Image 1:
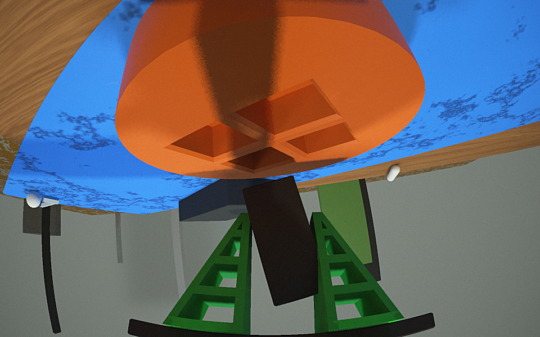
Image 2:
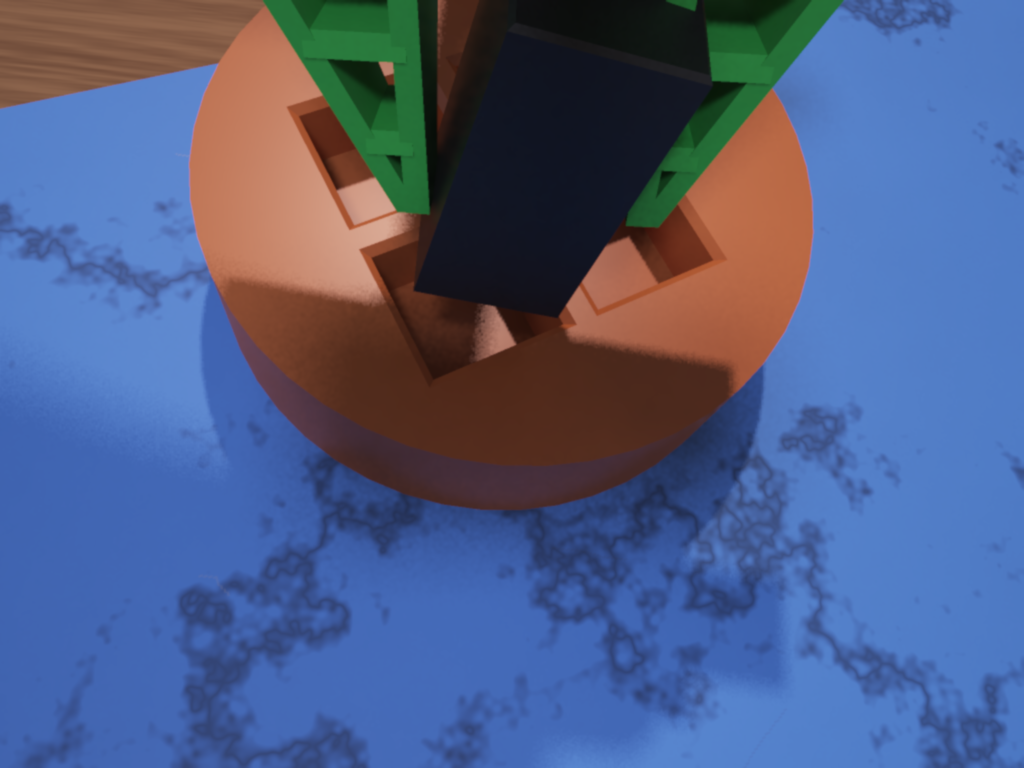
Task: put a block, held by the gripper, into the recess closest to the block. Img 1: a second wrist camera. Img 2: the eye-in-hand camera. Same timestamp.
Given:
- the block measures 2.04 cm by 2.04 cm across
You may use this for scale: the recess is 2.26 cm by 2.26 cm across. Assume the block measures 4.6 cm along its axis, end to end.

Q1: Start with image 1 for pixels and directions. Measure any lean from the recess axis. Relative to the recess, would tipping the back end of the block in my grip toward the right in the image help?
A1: No
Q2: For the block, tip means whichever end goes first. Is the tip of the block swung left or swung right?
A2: It's swung left.
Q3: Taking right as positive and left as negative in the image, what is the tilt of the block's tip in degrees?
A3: -9°
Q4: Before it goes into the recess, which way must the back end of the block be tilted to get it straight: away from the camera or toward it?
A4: The back end must be tilted 6° away from the camera.
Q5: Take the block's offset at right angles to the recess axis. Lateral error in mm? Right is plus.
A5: 2 mm
